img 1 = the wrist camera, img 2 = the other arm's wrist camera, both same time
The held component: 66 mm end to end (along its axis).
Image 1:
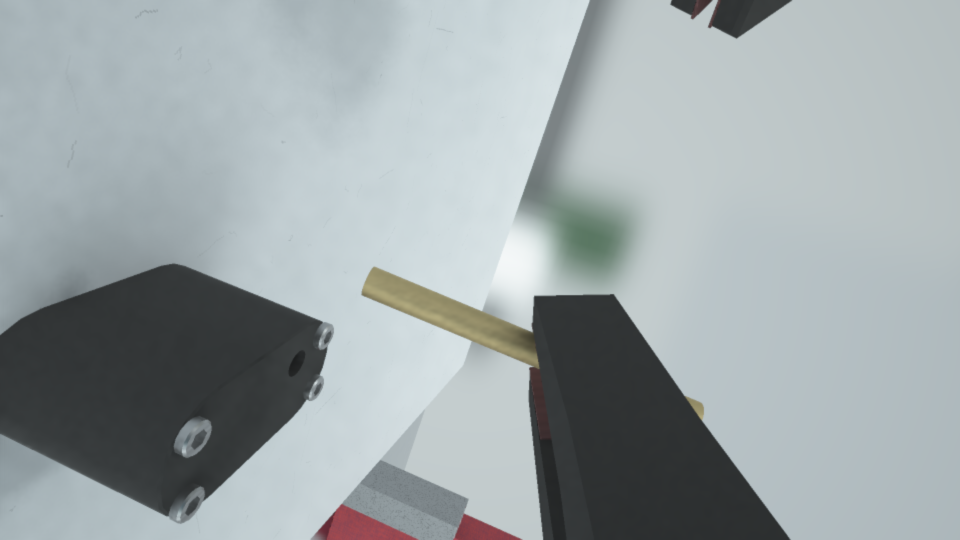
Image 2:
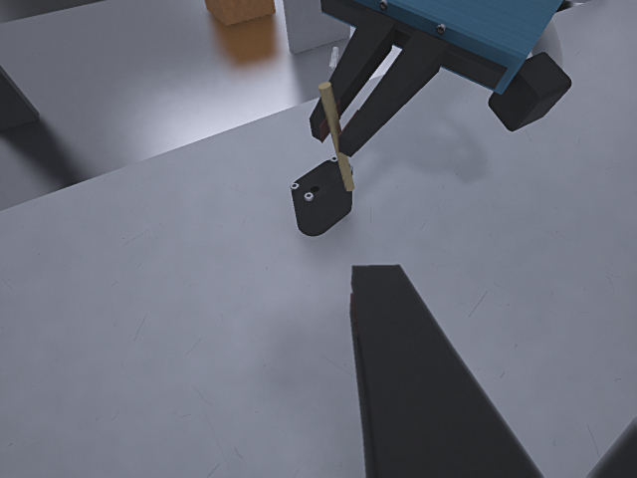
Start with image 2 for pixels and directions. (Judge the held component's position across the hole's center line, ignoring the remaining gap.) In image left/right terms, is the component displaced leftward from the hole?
No

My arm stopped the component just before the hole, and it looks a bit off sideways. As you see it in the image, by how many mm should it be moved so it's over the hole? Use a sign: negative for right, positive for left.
+23 mm

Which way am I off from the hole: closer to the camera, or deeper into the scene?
Closer to the camera.

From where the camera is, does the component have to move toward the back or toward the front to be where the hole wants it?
back

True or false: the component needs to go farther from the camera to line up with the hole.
True

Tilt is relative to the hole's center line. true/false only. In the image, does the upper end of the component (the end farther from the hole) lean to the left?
true
